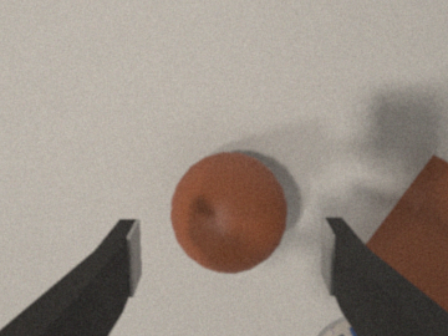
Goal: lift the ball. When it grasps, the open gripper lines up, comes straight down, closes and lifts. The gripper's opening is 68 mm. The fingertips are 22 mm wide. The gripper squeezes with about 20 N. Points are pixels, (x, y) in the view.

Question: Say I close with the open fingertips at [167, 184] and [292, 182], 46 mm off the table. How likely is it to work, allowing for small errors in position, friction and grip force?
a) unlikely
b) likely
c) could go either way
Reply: c
